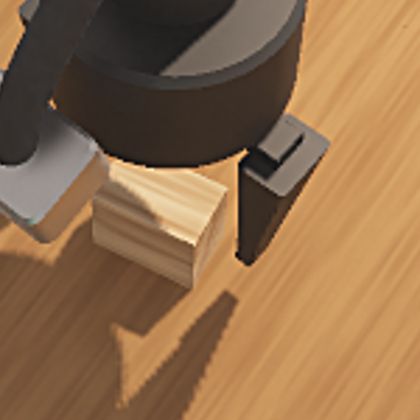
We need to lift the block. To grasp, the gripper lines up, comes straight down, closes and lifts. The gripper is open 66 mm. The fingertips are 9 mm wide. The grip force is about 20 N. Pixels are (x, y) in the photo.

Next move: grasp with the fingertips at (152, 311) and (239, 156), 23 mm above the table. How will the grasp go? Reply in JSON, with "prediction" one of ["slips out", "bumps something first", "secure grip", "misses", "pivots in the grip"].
{"prediction": "secure grip"}
